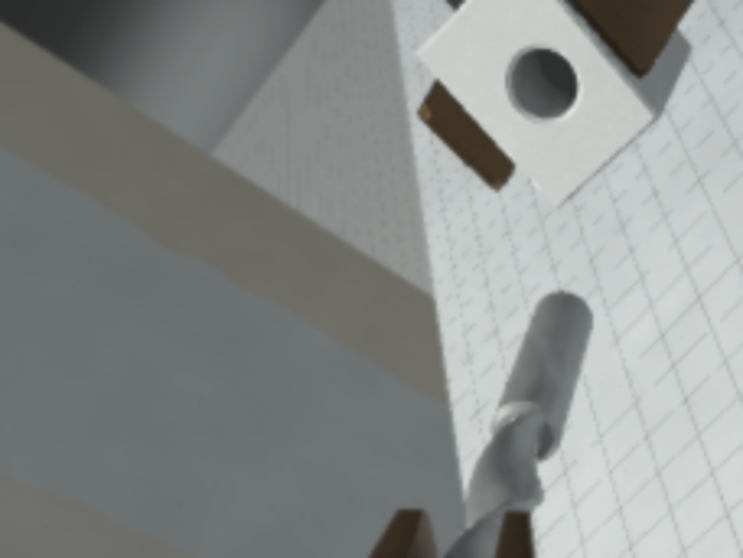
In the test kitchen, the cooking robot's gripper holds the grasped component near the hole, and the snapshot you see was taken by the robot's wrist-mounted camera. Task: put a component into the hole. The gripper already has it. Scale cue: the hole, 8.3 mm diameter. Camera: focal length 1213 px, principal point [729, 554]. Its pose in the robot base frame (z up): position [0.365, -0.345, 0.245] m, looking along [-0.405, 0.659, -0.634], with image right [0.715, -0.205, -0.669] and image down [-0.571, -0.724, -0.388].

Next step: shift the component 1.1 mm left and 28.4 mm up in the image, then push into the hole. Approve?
Not yet. Tilt the component's tail end 3 deg up in the image, pivoting on its leading end. Then make that move, and slide it straight in.
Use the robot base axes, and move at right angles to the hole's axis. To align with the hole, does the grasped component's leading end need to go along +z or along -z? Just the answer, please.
+z
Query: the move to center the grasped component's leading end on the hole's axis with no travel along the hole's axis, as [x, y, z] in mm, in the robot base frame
[19.0, 7.8, 19.6]
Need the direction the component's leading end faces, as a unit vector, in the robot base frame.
[0.01, 0.95, -0.31]
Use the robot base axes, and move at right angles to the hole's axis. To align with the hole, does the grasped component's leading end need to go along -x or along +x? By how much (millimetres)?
+x, 19.0 mm
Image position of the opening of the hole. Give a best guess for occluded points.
[543, 85]
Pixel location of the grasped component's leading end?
[564, 316]
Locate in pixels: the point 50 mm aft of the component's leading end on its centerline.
[495, 525]
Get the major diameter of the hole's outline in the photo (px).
73 px
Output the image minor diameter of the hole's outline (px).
65 px
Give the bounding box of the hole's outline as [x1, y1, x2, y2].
[510, 49, 577, 120]
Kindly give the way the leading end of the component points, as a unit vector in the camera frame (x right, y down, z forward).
[0.02, -0.57, 0.82]
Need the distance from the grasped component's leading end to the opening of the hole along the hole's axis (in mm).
3.7 mm
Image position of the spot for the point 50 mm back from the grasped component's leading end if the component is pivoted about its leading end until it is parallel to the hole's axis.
[476, 504]
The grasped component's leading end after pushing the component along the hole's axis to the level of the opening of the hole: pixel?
[569, 306]
